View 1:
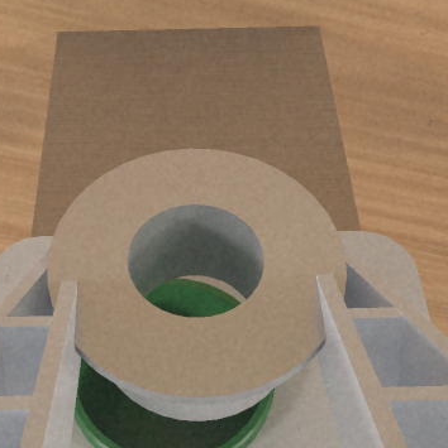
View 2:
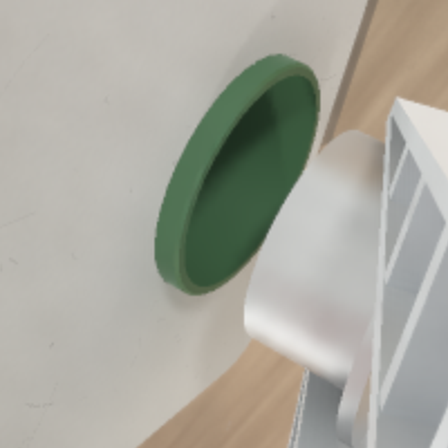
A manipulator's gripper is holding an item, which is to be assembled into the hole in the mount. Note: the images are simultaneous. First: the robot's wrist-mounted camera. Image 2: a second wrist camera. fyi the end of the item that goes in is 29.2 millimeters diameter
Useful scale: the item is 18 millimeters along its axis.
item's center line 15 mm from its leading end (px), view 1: (195, 269)
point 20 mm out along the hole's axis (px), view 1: (167, 294)
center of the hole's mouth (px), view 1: (169, 364)
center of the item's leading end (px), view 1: (195, 326)
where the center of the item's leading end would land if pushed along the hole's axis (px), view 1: (194, 354)
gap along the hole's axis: 8.5 mm
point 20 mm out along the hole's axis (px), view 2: (393, 253)
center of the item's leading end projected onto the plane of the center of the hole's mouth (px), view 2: (253, 204)
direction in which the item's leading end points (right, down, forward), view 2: [-0.86, -0.41, 0.32]
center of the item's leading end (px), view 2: (309, 233)
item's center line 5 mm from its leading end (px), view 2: (342, 251)
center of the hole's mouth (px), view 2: (255, 181)
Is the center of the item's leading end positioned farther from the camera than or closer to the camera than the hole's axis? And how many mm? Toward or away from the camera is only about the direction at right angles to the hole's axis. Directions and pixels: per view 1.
farther, 1.6 mm
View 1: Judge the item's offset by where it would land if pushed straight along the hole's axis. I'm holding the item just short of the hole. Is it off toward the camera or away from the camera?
It's off away from the camera.
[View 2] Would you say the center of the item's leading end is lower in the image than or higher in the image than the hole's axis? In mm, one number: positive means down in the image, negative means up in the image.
2.7
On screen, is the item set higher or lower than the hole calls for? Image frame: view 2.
lower
